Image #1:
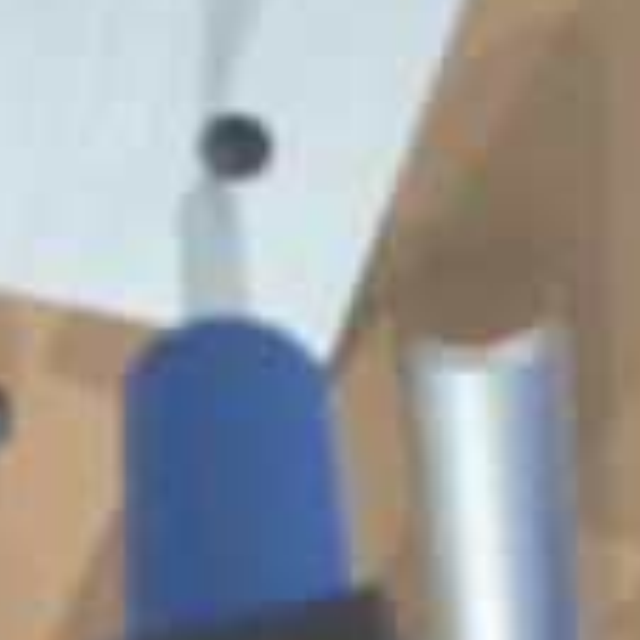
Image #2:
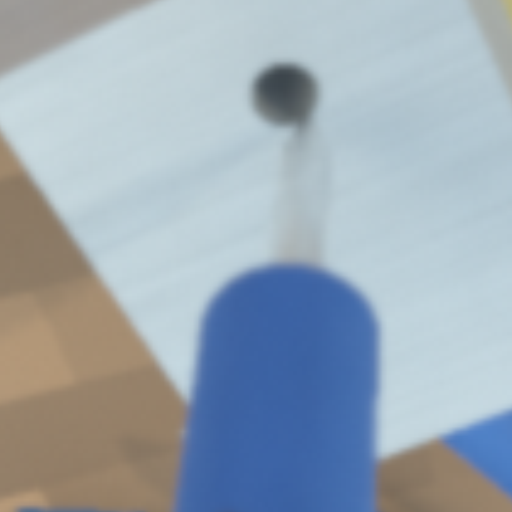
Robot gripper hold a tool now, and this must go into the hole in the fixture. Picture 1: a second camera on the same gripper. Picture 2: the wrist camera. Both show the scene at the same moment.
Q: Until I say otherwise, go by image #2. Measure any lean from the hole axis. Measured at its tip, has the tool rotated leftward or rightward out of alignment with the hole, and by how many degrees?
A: Rightward, 4.0°

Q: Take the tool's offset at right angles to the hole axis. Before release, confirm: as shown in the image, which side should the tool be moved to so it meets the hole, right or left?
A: Left

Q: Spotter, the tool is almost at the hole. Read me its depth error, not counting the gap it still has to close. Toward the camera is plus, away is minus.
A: -1 mm
